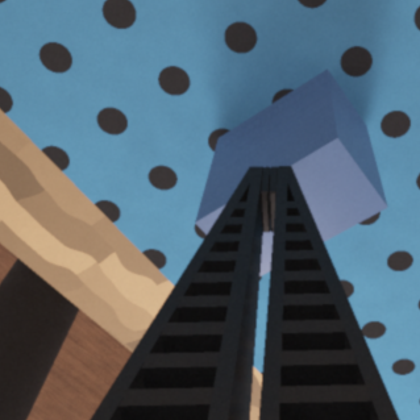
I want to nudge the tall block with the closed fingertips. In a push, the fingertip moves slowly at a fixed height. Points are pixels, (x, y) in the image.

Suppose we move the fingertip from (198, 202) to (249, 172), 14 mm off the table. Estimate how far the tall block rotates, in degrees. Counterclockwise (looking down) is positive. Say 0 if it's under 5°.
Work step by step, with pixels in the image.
In the image, it goes mostly right.
The center of mass is at (291, 168). Projected to the push's height, it's at (291, 144).
The push's line passes through the center of mass.
Pushing right, through the center of mass, slides it with almost no turn.
Answer: 0
